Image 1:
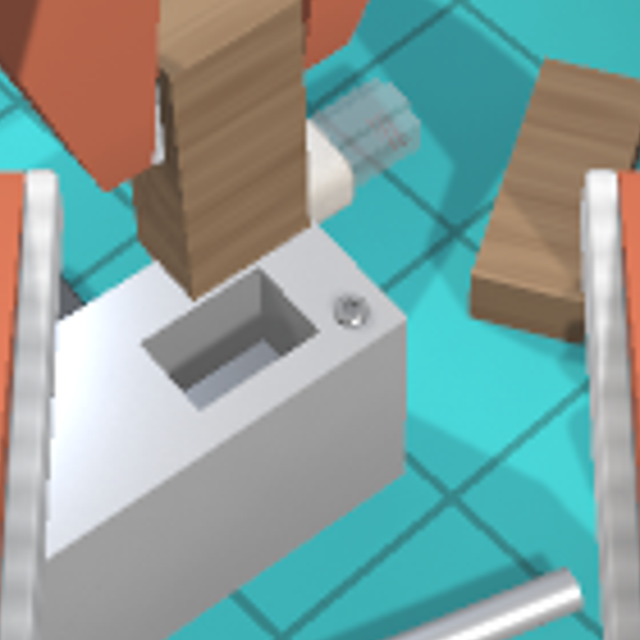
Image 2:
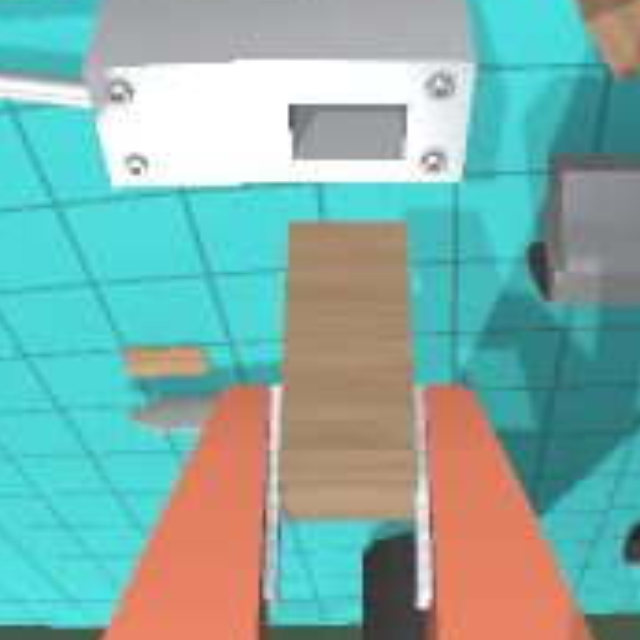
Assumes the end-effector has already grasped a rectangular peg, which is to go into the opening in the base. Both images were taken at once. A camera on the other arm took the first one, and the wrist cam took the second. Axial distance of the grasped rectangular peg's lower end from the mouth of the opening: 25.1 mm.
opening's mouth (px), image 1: (229, 337)
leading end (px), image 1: (224, 234)
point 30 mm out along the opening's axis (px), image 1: (218, 207)
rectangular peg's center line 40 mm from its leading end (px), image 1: (207, 30)
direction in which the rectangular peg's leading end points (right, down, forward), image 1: [0.02, 0.54, 0.84]
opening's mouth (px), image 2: (347, 132)
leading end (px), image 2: (347, 246)
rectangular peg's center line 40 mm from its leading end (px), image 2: (347, 474)
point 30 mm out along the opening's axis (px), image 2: (347, 266)
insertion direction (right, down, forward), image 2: [0.00, -0.89, 0.47]
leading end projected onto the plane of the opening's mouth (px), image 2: (347, 136)
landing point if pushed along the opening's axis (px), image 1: (233, 342)
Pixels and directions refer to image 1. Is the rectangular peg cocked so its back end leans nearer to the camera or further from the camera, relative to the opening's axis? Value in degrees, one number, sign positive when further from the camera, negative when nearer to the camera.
0
